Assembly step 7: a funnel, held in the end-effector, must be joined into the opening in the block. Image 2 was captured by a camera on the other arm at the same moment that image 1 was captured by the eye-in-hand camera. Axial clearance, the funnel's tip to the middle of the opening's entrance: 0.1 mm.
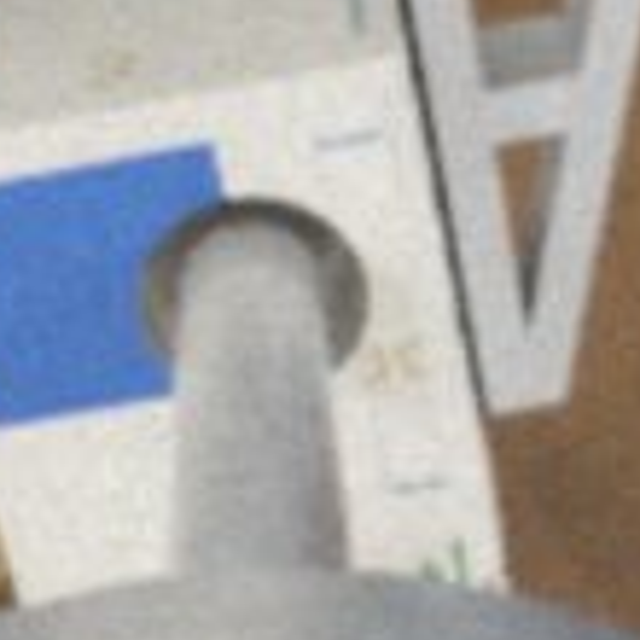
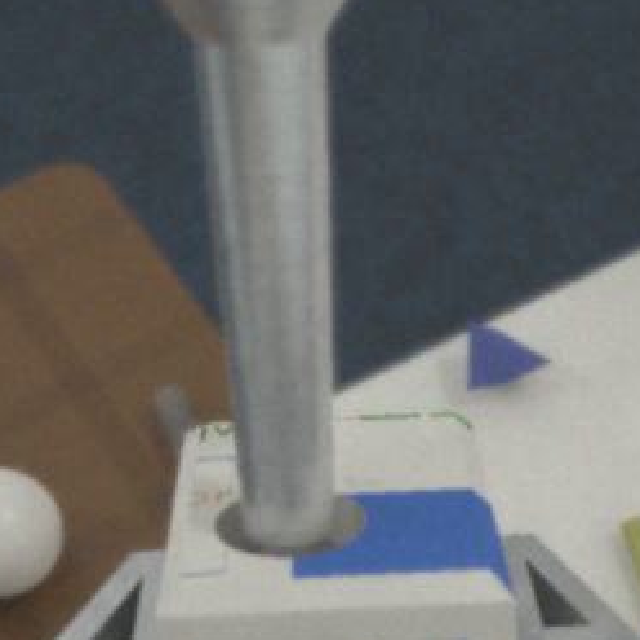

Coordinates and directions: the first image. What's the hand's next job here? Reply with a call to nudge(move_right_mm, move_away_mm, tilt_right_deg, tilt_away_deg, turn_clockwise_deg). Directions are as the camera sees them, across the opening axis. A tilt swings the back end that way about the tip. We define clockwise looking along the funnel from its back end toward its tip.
nudge(0.1, 0.9, 0, 0, 0)
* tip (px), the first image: [250, 286]
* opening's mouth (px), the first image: [253, 302]
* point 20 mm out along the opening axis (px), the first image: [260, 527]
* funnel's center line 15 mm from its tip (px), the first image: [256, 450]
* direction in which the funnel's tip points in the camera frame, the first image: [-0.05, -0.60, 0.80]
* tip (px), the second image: [289, 525]
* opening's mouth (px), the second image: [290, 521]
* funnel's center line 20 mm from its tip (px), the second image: [272, 247]
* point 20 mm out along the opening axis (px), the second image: [273, 245]
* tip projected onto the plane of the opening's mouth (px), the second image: [289, 527]
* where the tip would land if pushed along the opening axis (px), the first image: [250, 284]
